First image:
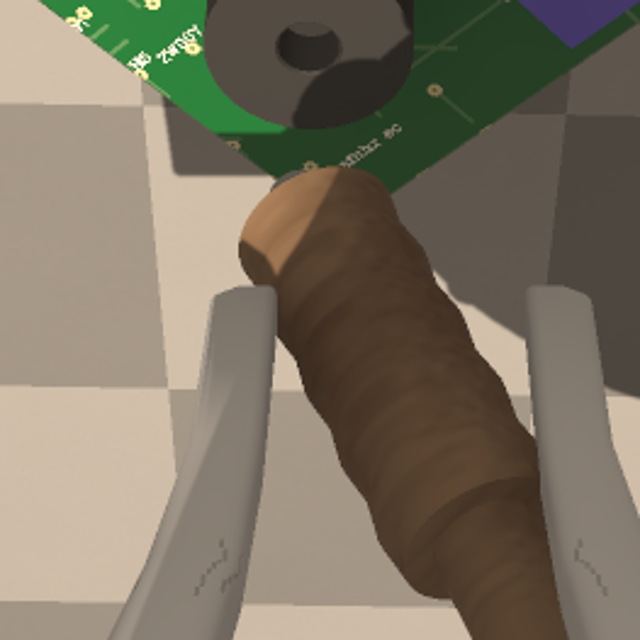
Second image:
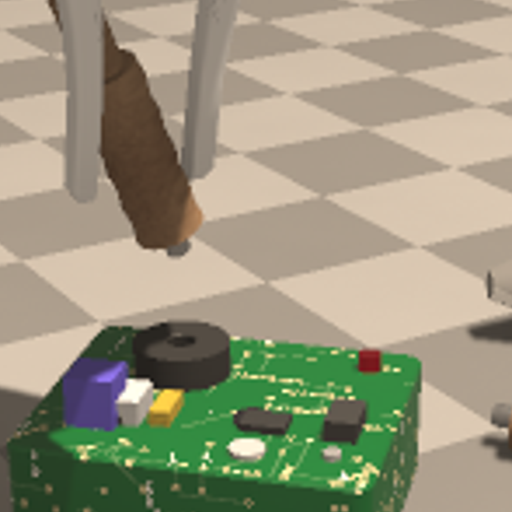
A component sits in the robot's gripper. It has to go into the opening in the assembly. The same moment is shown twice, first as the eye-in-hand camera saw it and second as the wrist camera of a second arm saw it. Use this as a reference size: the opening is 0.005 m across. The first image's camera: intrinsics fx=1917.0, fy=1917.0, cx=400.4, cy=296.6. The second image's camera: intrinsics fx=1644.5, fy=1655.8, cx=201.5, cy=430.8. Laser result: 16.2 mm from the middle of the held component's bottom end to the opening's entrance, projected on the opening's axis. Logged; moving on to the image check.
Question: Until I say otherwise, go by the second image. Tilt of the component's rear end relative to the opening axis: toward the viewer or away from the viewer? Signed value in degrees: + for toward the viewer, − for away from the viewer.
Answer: 12
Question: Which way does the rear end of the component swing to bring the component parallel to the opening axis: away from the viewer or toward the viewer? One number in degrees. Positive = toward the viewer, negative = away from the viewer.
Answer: -12
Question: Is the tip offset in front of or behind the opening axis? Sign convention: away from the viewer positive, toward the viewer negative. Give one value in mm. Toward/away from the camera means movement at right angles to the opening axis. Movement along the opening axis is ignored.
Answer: 1.0
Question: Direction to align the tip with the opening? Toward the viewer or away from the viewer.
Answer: toward
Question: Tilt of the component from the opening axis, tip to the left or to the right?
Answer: right
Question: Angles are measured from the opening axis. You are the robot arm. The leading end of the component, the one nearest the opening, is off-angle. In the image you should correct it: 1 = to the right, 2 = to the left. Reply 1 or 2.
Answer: 2
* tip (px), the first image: (294, 191)
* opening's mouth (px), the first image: (308, 48)
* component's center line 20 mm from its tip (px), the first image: (392, 370)
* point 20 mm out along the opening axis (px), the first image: (299, 217)
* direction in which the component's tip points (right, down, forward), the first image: [-0.37, -0.65, 0.66]
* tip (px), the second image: (179, 250)
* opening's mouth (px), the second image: (181, 340)
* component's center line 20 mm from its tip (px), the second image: (137, 153)
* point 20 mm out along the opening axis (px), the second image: (178, 231)
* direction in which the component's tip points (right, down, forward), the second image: [0.33, 0.72, 0.61]
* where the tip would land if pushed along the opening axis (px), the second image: (181, 337)
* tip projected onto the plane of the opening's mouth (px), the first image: (302, 57)
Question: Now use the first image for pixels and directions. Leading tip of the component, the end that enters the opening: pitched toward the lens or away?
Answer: Away
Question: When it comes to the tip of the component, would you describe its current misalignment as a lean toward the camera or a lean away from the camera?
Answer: Away
